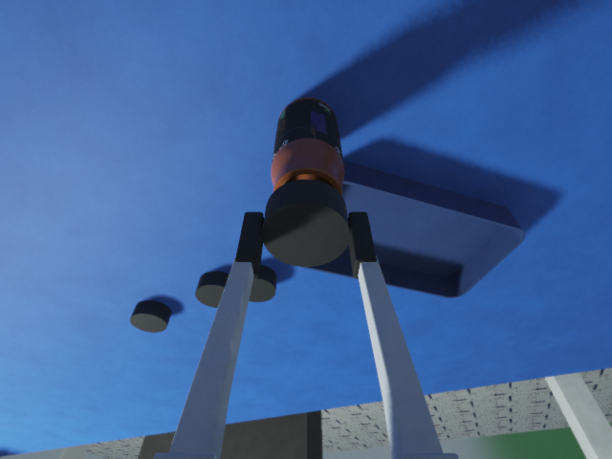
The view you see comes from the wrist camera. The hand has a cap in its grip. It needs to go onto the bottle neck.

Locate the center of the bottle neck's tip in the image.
[307, 198]
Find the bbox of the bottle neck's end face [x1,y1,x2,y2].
[274, 169, 341, 223]
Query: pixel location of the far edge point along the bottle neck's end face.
[307, 223]
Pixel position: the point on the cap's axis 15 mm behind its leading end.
[305, 231]
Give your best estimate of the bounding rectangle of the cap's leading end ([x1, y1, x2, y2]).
[265, 179, 346, 242]
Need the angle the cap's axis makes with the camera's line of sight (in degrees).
39.0 degrees
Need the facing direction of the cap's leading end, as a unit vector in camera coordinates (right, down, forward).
[0.01, -0.67, 0.74]
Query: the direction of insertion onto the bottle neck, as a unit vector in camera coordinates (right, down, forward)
[0.00, -0.68, 0.73]
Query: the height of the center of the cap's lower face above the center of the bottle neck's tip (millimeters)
10.4 mm
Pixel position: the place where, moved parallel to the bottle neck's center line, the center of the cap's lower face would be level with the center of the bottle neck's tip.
[306, 201]
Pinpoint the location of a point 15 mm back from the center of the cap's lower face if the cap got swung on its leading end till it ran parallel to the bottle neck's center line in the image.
[306, 231]
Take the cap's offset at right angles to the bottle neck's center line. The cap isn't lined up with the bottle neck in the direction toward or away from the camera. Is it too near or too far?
Too far
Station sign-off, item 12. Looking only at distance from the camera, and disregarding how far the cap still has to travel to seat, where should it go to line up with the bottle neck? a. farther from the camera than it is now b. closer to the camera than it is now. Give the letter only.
b
